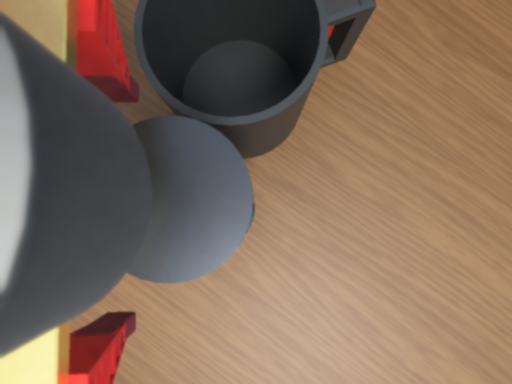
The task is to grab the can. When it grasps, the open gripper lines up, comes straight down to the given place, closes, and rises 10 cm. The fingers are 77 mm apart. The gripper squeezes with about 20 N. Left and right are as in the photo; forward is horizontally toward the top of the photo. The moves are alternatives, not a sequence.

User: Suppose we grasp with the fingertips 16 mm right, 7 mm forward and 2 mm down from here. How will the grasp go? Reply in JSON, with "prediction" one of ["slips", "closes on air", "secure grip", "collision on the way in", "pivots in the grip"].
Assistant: {"prediction": "secure grip"}

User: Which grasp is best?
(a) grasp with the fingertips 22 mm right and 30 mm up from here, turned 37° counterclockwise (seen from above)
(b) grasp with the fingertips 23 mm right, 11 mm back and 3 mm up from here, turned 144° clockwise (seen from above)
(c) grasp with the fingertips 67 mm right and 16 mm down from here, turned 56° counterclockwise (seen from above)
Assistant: (b)

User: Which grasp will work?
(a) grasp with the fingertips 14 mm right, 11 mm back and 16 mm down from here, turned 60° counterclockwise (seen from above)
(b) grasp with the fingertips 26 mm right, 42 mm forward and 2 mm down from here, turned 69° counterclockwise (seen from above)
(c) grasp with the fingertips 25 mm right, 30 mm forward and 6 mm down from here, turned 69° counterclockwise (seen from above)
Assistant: (a)

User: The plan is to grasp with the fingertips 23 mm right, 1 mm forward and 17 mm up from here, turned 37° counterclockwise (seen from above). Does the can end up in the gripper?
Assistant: Yes

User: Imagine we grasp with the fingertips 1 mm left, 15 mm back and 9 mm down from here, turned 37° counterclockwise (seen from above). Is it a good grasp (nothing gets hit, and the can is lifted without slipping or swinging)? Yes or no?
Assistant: No

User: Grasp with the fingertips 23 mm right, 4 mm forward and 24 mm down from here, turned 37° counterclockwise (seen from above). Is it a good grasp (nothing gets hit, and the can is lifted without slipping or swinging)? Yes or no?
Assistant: Yes
